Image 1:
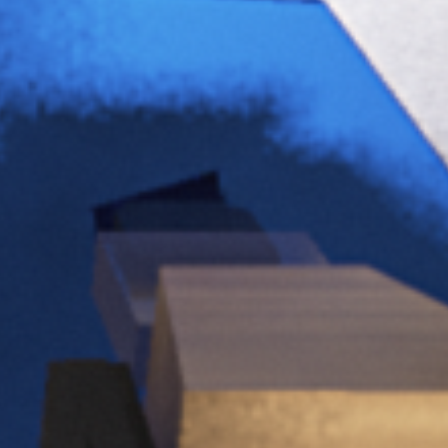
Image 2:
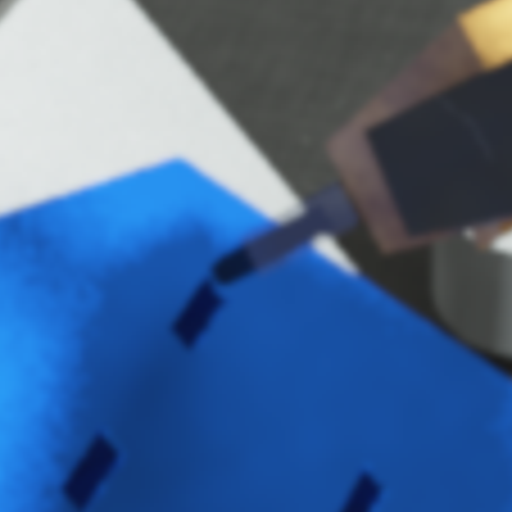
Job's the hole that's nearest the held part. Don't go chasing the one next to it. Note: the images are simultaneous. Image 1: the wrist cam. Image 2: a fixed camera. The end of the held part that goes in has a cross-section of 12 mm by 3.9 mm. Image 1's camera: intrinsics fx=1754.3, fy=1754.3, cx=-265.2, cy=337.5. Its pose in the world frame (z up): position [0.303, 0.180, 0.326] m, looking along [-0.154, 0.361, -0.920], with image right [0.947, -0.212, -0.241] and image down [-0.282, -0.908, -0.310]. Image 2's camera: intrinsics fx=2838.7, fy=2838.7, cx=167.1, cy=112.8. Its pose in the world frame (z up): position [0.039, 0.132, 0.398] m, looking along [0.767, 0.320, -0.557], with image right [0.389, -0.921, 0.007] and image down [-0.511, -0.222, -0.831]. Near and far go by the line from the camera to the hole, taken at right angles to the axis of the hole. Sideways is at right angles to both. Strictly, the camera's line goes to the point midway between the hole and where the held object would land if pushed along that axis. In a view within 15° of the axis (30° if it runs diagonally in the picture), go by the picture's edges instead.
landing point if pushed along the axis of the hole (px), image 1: [151, 178]
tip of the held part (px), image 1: [172, 216]
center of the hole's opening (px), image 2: [199, 313]
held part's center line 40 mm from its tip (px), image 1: [291, 432]
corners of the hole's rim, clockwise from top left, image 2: [207, 277], [226, 299], [191, 351], [172, 328]
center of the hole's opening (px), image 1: [159, 210]
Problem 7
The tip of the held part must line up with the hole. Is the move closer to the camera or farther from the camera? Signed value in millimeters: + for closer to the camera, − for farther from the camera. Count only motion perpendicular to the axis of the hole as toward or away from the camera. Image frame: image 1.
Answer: -3.4
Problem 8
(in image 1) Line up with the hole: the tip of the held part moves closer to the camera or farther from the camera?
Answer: farther
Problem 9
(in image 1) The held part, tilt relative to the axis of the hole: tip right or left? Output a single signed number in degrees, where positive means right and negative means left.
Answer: 0
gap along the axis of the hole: 9.5 mm
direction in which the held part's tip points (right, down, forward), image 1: [0.01, -0.44, 0.90]
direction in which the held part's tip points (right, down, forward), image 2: [-0.67, 0.41, 0.62]
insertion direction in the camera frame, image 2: [-0.67, 0.41, 0.62]
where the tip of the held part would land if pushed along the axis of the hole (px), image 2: [183, 294]
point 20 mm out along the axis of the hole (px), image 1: [206, 298]
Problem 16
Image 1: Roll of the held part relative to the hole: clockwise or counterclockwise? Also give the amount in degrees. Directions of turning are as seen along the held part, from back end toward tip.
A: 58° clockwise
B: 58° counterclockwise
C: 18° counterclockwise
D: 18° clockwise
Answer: D
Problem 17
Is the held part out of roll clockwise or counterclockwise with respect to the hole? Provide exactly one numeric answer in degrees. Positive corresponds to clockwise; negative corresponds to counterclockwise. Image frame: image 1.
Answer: 18
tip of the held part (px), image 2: [231, 267]
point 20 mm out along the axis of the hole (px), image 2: [304, 257]
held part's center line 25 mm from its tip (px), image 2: [367, 193]
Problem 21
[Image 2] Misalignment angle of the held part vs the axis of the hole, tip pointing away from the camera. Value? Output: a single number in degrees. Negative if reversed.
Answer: 0
